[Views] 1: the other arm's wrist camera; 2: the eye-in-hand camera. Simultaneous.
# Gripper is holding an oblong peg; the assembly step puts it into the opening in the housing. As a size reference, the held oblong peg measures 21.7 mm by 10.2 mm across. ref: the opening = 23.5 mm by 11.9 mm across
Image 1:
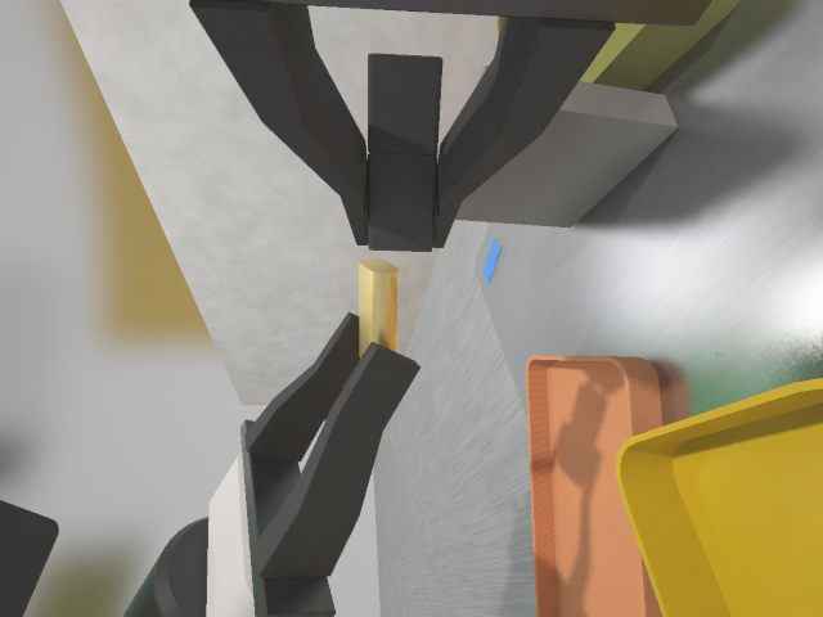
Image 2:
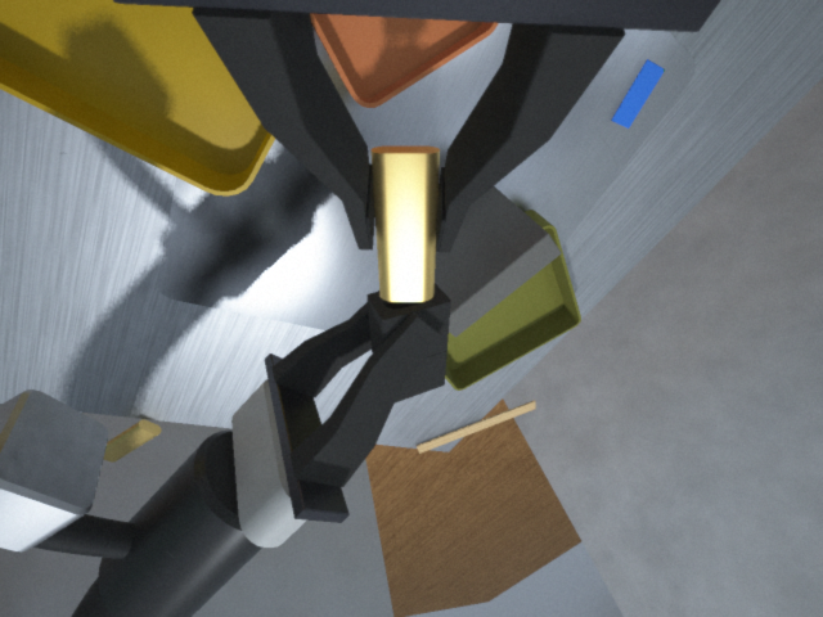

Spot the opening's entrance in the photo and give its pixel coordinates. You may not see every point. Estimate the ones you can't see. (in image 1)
(400, 241)

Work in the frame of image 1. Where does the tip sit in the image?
(378, 265)

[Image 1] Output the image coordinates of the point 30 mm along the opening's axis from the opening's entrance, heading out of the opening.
(398, 319)

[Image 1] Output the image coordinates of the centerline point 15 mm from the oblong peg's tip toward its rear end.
(378, 305)

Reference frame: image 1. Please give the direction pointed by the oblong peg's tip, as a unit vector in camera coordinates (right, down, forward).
[0.04, -0.93, -0.35]

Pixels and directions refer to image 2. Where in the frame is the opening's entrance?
(408, 297)

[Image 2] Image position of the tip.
(406, 294)

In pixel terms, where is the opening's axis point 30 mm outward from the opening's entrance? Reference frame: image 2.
(408, 233)

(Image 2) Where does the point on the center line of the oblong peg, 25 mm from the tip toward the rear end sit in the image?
(406, 236)

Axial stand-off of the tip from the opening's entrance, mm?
8 mm

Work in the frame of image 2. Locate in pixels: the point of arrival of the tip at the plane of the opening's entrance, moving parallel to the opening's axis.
(407, 309)

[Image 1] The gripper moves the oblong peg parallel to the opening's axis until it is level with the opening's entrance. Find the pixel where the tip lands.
(378, 243)

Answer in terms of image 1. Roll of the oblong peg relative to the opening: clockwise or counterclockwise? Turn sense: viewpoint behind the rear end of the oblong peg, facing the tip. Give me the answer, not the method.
Clockwise

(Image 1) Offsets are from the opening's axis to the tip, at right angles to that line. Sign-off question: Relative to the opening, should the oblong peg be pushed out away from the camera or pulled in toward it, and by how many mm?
Out away from the camera, 4 mm

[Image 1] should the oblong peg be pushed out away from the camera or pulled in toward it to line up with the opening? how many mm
pushed out away from the camera, 4 mm

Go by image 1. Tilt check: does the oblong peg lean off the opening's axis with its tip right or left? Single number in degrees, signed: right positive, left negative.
0

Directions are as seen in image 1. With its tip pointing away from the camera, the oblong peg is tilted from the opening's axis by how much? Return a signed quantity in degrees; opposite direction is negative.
0
